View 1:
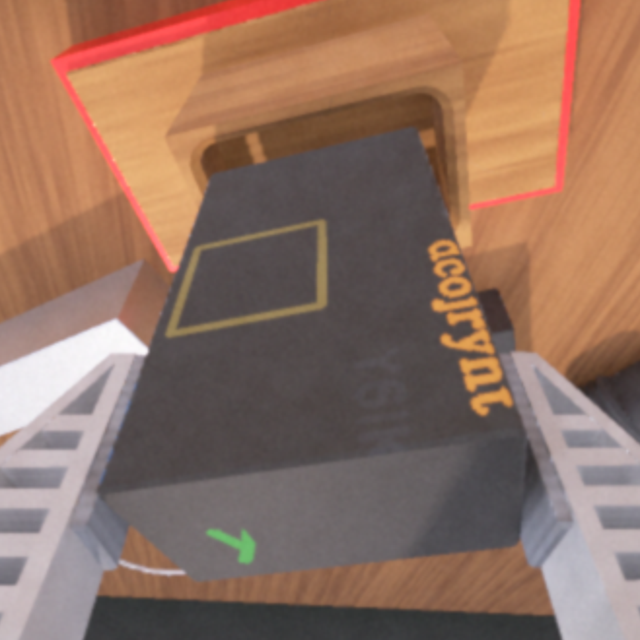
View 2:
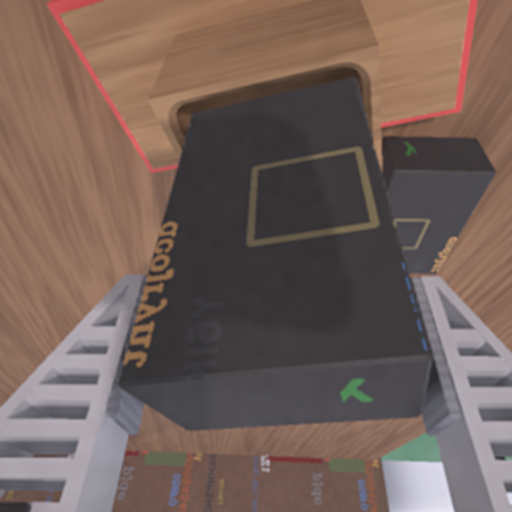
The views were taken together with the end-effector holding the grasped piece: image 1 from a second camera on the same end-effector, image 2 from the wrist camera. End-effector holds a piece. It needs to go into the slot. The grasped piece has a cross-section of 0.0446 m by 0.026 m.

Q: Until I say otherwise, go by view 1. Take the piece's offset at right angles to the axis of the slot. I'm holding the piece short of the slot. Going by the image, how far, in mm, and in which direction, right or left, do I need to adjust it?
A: 1.5 mm, right

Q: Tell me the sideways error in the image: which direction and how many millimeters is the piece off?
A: Left, 1.5 mm

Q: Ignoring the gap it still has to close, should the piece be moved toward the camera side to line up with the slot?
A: Yes

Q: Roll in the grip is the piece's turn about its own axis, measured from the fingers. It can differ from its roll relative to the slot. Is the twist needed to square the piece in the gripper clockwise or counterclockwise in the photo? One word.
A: clockwise

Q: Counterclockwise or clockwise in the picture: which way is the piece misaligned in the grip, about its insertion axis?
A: counterclockwise
